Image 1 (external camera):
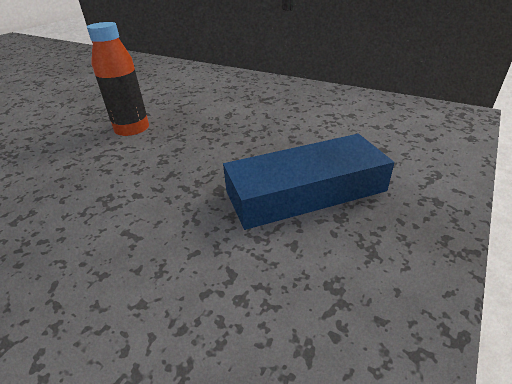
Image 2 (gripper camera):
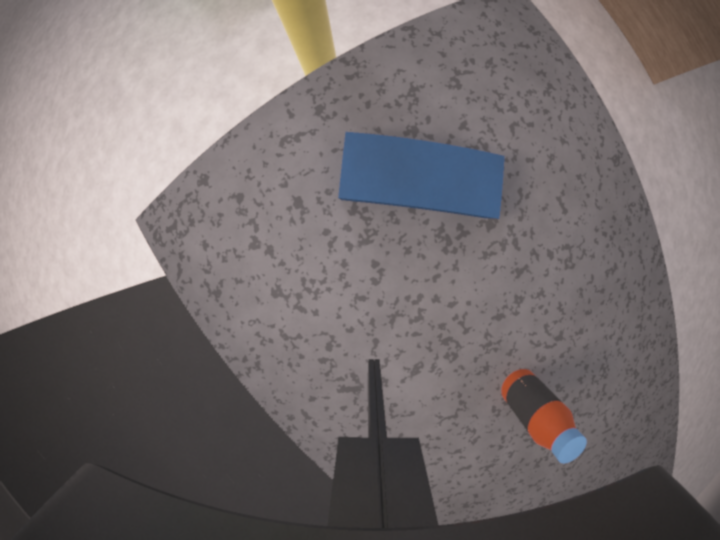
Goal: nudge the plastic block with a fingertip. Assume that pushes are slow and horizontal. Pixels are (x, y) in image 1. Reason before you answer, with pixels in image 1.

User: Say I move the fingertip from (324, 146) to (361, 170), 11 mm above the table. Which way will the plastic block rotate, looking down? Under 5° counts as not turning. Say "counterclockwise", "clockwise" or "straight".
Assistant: Center of mass: (306, 177)
Looking along the push, its line passes 54 mm left of the center of mass.
Pushing on the left turns it clockwise.
Answer: clockwise
